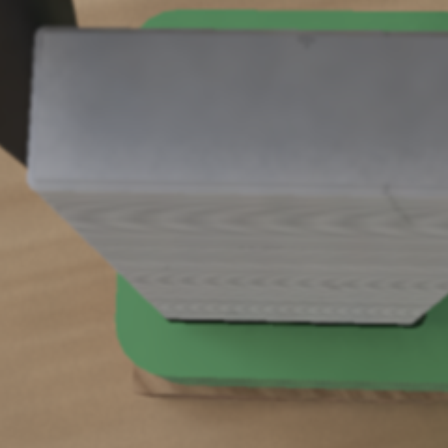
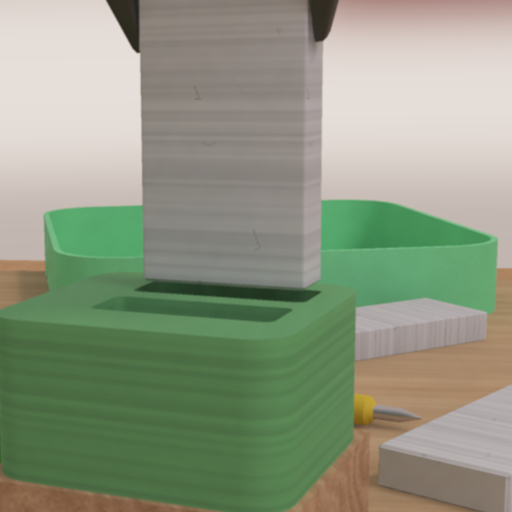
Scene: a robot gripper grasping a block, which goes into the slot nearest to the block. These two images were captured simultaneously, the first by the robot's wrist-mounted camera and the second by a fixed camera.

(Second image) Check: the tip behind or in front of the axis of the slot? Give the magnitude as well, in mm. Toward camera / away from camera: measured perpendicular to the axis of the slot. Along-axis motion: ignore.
0.5 mm behind
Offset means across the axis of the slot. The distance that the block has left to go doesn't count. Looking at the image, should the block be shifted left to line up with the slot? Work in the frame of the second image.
Yes
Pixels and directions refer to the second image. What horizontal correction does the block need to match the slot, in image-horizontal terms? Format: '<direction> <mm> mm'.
left 0.9 mm
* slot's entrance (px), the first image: (293, 277)
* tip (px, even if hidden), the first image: (288, 281)
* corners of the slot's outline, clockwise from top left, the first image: (164, 228), (426, 233), (426, 328), (160, 322)
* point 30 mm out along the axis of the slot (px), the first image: (296, 238)
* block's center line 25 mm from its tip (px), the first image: (290, 250)
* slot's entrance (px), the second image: (226, 290)
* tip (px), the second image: (231, 281)
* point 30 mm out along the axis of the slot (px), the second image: (226, 131)
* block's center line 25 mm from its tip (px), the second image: (230, 148)
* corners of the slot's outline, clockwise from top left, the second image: (130, 290), (157, 279), (323, 290), (304, 303)
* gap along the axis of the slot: 1.7 mm
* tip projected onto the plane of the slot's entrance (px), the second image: (231, 290)
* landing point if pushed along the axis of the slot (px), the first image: (288, 283)
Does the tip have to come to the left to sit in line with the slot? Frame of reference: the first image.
no
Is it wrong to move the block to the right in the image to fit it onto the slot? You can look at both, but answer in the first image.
No
